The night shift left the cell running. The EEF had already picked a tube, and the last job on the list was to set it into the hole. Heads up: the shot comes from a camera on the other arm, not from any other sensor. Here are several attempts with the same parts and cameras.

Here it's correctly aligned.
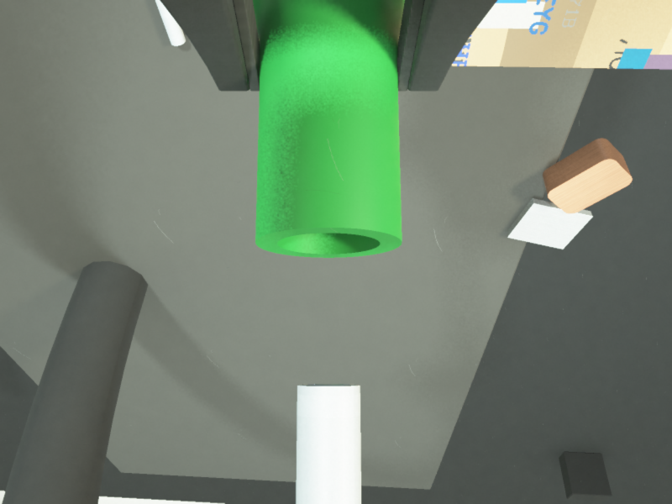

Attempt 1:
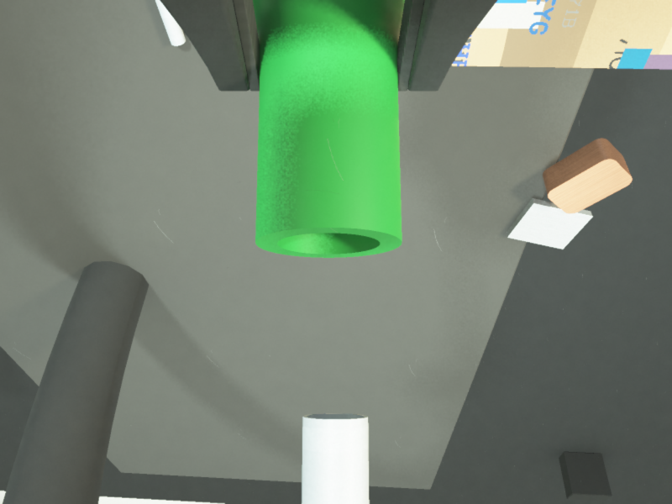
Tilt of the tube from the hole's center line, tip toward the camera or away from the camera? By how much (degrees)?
0°

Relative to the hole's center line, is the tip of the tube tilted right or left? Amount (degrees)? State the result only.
0°

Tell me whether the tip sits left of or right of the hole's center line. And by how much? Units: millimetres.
1.0 mm right

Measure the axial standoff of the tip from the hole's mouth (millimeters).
26.6

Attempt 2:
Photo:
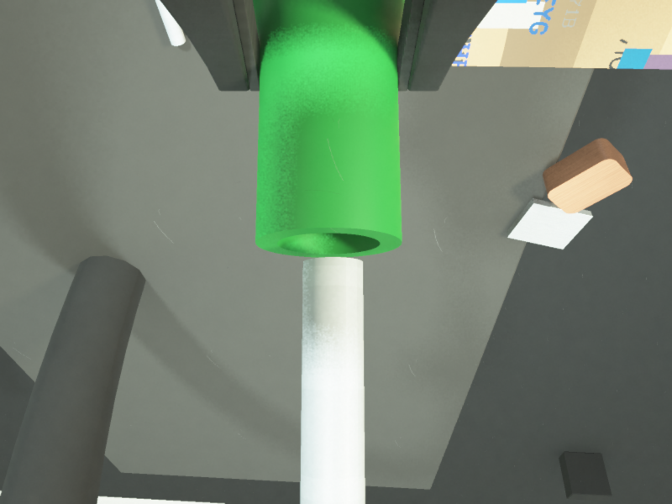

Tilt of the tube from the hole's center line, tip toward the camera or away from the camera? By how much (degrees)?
0°

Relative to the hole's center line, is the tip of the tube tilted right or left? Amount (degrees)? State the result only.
0°

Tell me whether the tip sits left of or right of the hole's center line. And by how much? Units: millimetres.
0.7 mm right

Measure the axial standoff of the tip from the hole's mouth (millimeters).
2.8

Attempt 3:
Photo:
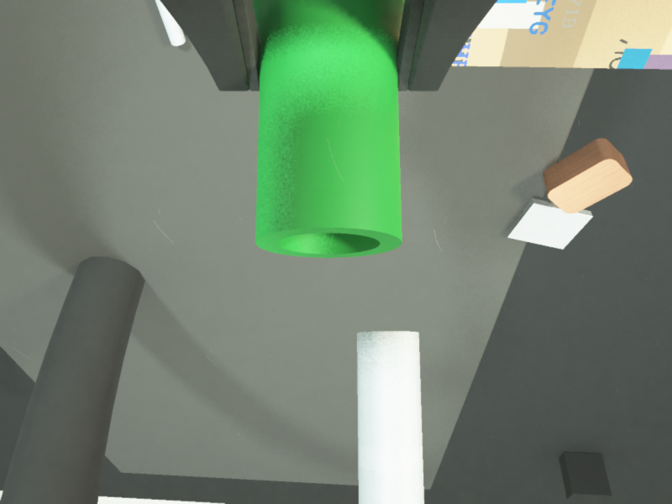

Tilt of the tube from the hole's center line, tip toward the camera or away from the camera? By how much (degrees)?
0°

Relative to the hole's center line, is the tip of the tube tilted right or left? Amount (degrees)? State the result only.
0°

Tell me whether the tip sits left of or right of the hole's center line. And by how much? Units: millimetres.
9.3 mm right

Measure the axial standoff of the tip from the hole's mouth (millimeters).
14.2

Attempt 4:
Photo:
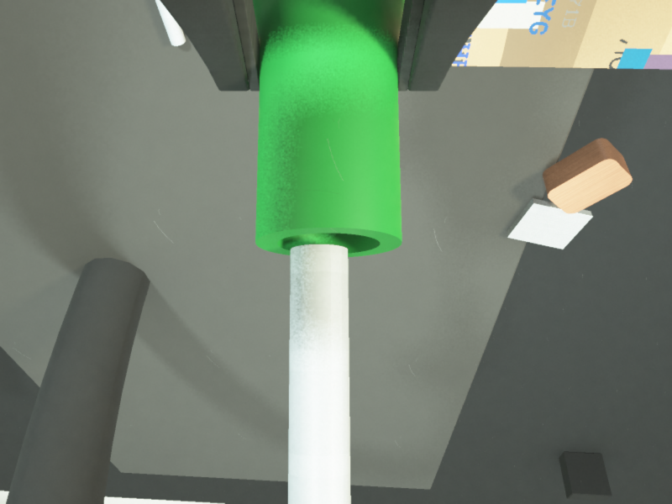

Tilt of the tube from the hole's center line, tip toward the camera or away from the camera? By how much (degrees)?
0°

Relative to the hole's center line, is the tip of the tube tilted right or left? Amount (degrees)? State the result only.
0°

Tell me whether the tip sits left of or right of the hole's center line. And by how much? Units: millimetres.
1.6 mm left

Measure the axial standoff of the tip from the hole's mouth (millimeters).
0.2

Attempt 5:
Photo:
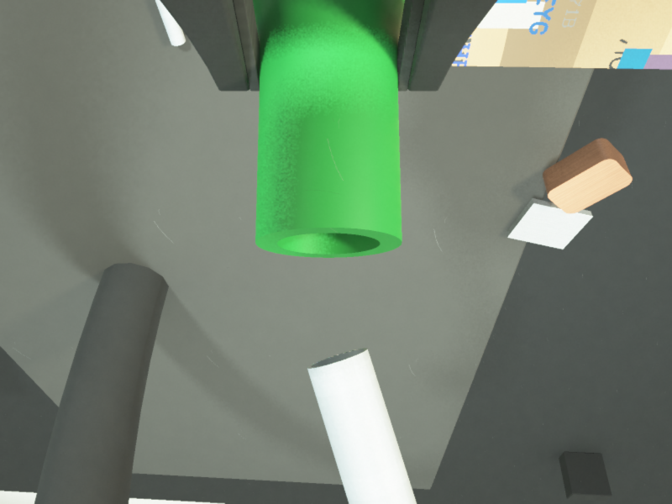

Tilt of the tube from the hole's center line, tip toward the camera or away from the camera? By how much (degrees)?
7° toward

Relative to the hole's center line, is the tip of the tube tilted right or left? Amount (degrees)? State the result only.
17° left

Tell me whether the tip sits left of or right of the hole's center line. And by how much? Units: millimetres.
1.3 mm right

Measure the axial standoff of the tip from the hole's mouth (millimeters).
18.1

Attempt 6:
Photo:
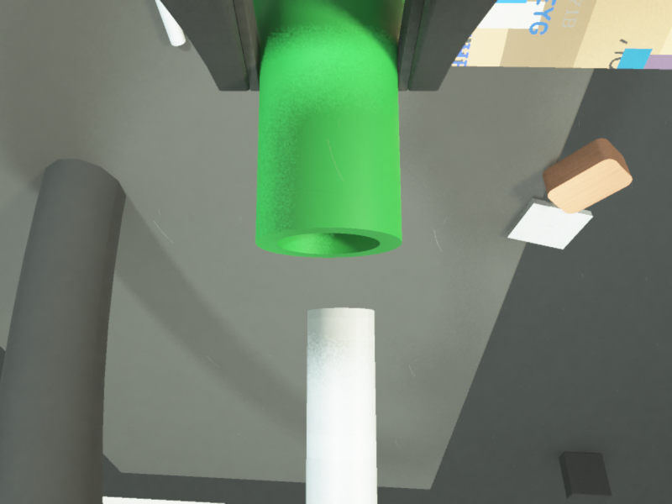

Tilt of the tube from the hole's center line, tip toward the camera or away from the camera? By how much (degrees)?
0°

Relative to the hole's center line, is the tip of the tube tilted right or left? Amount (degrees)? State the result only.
0°

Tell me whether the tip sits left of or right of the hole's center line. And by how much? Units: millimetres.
1.8 mm right

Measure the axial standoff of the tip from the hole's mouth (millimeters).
11.4
